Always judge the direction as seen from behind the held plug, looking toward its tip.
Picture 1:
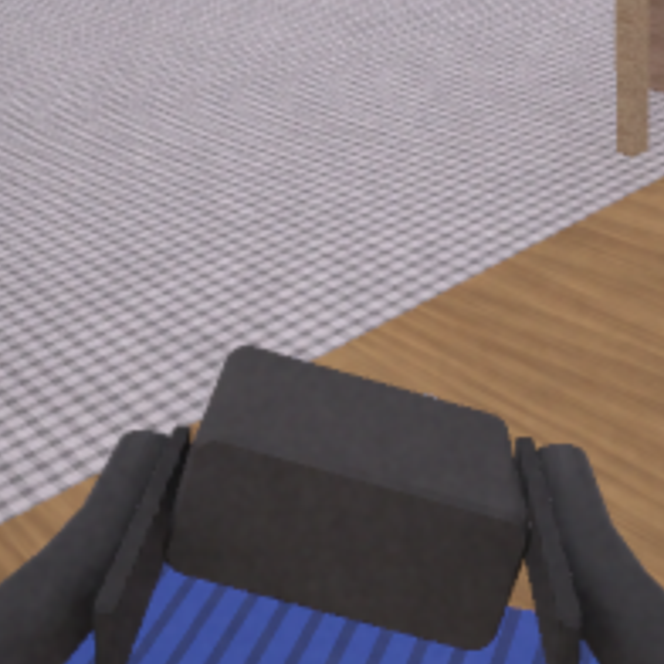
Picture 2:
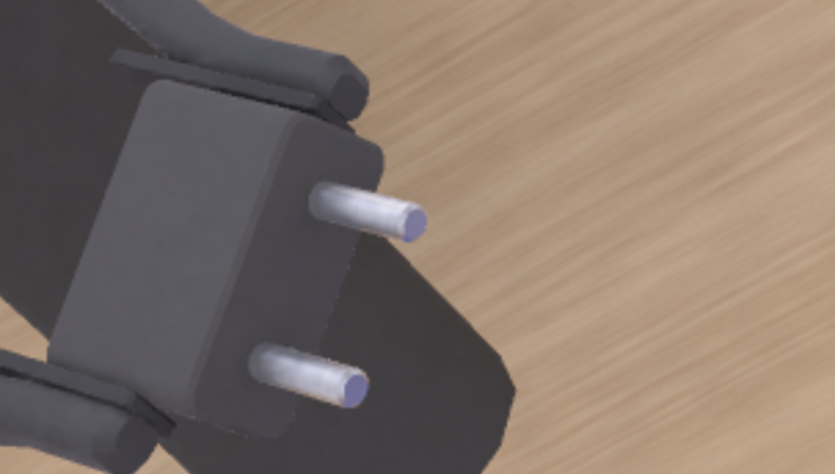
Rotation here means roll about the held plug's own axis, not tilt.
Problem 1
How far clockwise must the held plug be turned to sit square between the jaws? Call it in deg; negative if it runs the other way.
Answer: -15

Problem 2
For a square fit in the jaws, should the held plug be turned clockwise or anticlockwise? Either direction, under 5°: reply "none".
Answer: Anticlockwise
